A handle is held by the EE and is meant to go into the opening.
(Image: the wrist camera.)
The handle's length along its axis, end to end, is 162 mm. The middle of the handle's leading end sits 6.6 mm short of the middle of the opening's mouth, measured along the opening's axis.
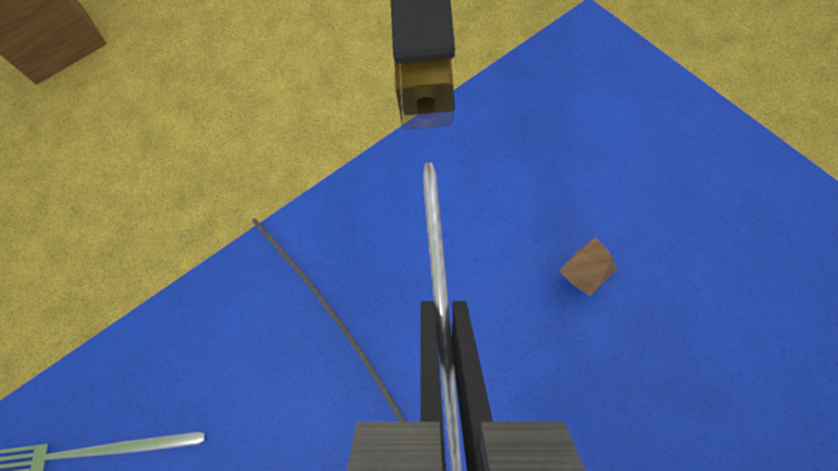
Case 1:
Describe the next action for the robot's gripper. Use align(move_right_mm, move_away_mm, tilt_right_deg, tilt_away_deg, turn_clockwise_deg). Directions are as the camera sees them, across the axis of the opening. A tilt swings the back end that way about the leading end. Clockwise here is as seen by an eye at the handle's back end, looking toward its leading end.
align(0.4, -21.1, -1, -10, -4)
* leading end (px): [428, 165]
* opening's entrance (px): [426, 108]
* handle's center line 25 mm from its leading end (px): [435, 243]
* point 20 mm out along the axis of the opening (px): [430, 172]
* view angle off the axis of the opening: 55°
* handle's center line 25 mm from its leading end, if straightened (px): [433, 239]
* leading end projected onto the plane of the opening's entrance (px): [427, 147]
